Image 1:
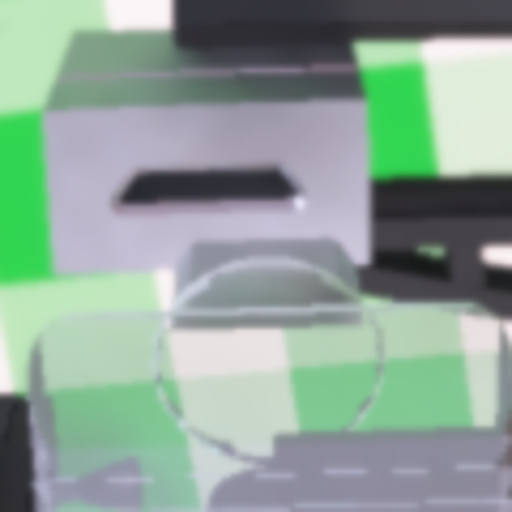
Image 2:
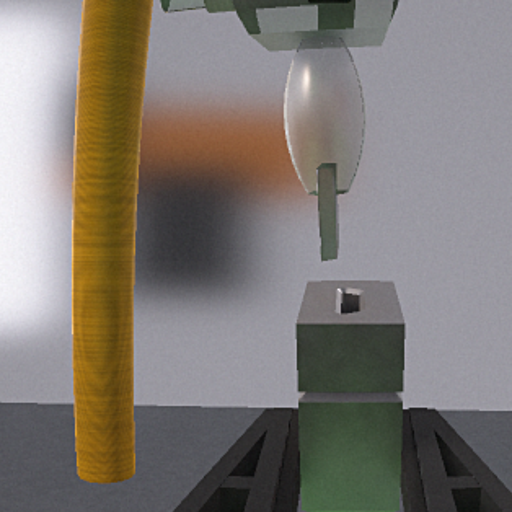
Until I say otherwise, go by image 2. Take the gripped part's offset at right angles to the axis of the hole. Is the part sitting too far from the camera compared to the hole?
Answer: No
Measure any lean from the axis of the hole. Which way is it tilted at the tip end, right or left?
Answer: right
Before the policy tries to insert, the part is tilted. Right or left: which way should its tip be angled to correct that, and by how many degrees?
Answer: Left, 2.1 degrees
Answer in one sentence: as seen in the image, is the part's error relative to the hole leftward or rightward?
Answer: Its error is leftward.
